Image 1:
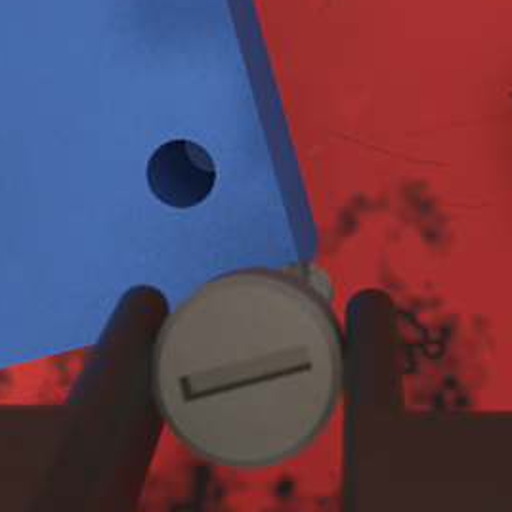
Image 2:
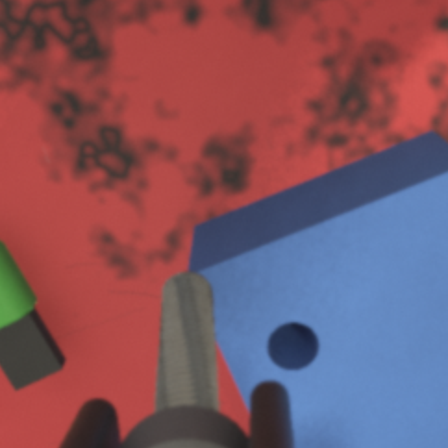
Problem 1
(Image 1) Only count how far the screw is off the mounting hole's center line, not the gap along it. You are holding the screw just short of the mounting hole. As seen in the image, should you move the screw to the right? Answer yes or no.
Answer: No

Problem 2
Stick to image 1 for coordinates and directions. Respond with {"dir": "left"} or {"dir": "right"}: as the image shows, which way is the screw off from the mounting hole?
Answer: {"dir": "right"}

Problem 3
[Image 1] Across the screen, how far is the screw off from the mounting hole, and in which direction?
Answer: 19 mm to the right

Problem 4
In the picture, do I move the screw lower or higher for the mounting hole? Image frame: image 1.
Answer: Move it higher in the picture.

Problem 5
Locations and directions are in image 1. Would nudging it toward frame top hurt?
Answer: No

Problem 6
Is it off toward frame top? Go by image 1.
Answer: No

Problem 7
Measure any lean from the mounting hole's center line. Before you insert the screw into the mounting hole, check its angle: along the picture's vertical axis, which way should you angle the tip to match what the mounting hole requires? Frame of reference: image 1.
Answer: Up

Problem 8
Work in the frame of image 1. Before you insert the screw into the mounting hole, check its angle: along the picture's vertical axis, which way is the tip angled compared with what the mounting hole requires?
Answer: Down
